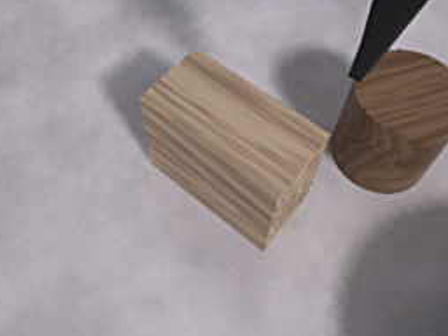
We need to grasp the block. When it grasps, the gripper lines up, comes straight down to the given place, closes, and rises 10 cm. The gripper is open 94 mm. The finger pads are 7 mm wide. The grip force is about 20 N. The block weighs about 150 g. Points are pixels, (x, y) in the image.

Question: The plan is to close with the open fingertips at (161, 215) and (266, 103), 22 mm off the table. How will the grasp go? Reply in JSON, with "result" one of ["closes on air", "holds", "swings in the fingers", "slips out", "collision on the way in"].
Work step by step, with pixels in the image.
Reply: Way in: clear.
The fingers overlap it by 46 mm from their tips.
Width at the pads: 42 mm
Once gripped, the pads press on it head-on.
Weight: about 150 g
Center of mass: (229, 150), 7 mm horizontally from the middle of where it's gripped
The pads can hold that.
Answer: {"result": "holds"}
